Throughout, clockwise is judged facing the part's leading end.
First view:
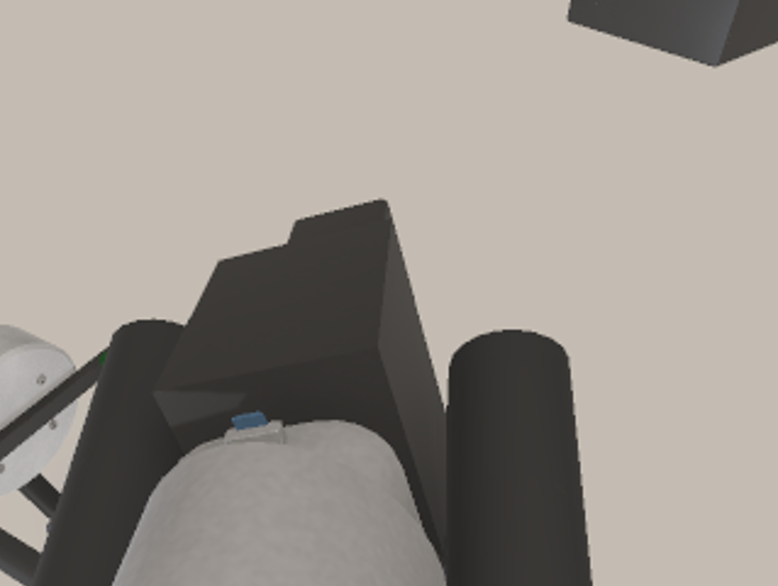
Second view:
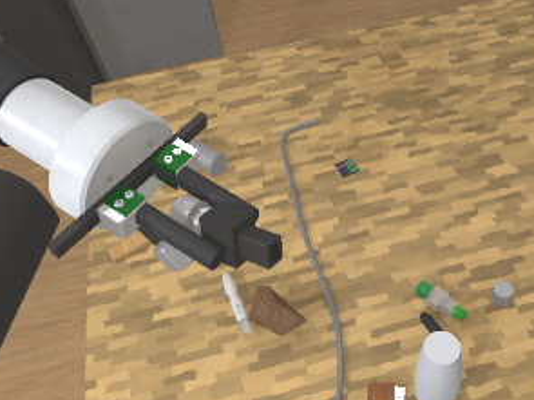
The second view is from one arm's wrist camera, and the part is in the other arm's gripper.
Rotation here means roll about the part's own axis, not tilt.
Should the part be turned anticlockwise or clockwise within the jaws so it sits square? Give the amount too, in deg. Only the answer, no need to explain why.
15° anticlockwise

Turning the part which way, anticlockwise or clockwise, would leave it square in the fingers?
Anticlockwise
